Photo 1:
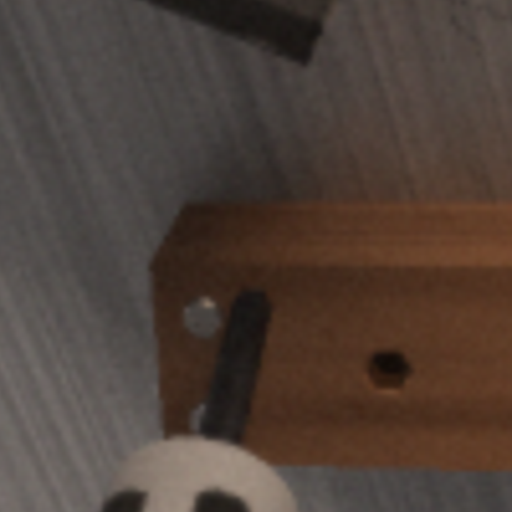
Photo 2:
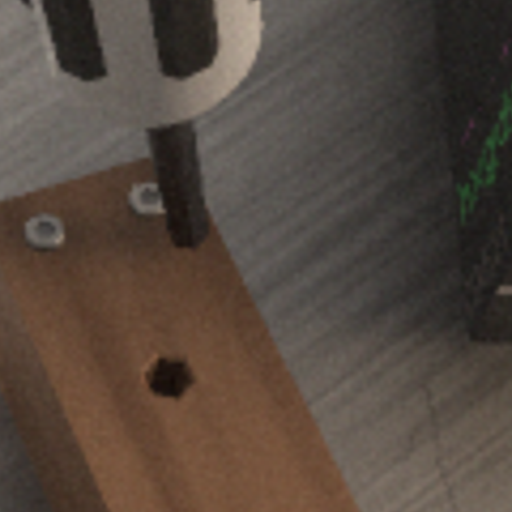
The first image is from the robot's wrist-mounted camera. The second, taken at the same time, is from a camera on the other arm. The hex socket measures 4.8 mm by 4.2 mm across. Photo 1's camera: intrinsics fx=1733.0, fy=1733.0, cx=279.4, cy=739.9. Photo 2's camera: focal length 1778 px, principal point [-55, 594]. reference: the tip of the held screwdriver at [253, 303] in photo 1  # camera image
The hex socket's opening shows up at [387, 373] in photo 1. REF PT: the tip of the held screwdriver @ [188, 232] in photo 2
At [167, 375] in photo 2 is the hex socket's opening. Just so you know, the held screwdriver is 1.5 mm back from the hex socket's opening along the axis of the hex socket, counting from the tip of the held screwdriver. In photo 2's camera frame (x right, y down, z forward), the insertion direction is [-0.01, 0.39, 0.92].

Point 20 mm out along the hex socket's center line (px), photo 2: [196, 262]
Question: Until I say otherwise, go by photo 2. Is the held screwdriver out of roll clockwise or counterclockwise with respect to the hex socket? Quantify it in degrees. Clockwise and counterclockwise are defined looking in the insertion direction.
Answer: 5° clockwise
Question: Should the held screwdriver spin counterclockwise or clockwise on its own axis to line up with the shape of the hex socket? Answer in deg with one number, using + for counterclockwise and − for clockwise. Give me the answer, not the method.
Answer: 5
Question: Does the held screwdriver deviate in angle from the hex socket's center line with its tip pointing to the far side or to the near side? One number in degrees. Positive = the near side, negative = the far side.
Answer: -8
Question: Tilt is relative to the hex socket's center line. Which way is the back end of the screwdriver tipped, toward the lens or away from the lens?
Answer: Toward the lens
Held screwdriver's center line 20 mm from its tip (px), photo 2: [168, 122]
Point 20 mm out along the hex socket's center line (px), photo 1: [370, 453]
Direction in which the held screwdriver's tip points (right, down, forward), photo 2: [0.22, 0.31, 0.93]
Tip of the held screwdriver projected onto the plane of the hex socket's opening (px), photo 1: [255, 298]
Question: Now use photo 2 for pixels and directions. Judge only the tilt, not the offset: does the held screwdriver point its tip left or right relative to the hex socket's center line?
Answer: Right
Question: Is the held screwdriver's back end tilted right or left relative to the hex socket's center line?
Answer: Left
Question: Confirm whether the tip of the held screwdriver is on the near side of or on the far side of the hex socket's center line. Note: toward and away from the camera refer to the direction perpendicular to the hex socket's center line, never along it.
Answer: Far side
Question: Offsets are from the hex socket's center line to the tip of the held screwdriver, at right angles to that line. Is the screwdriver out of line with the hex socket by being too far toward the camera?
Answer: No
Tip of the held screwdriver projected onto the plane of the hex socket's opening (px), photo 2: [186, 241]
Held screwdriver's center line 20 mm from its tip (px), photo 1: [223, 424]
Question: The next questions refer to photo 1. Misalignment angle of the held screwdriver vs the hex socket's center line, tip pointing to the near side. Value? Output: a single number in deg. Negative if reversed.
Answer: 14
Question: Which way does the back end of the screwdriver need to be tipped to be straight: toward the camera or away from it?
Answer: The back end needs to be tipped toward the camera.
